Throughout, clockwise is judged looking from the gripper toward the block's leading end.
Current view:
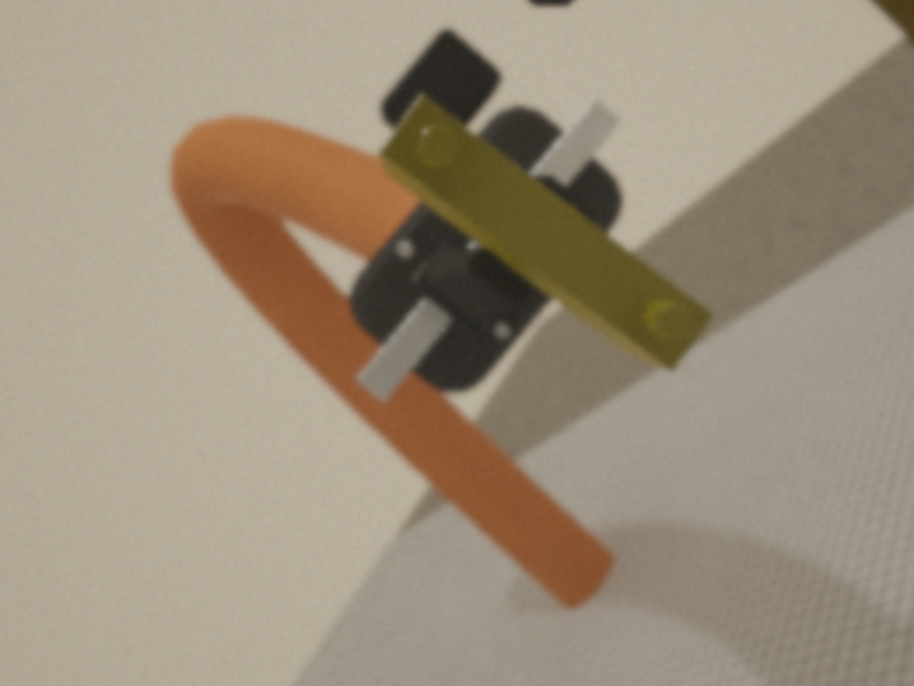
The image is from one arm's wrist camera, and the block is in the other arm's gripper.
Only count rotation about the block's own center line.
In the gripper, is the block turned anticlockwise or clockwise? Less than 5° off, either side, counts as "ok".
ok
